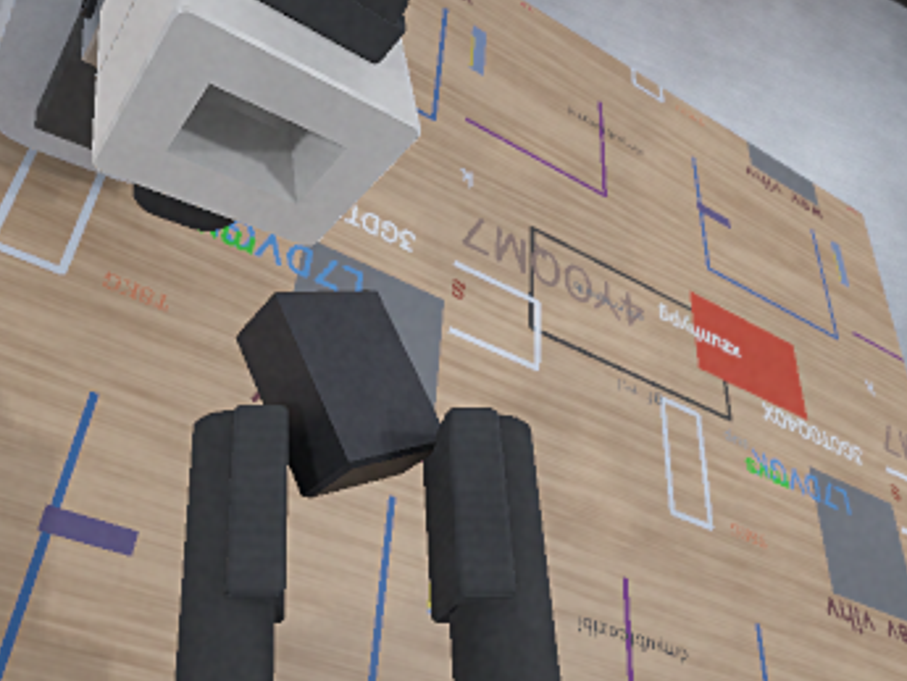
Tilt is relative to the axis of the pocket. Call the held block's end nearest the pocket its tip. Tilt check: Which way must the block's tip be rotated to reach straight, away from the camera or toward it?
The tip must be rotated 10° away from the camera.
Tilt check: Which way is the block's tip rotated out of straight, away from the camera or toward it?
The tip is rotated 10° toward the camera.
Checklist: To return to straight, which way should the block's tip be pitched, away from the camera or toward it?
The tip should be pitched 10° away from the camera.
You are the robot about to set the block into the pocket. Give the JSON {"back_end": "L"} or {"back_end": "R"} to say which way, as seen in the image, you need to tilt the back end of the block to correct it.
{"back_end": "L"}
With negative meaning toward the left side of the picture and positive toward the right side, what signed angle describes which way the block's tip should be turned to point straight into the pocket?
+17°
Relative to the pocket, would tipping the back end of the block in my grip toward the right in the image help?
No
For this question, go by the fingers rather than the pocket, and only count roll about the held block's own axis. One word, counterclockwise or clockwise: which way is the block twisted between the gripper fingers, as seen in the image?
clockwise
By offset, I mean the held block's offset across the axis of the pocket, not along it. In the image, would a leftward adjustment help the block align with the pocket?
Yes
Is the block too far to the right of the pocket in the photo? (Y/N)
Y
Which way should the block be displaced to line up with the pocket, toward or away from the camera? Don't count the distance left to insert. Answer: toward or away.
toward
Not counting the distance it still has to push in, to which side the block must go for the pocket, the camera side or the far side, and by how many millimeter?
To the camera side, 15.4 mm.
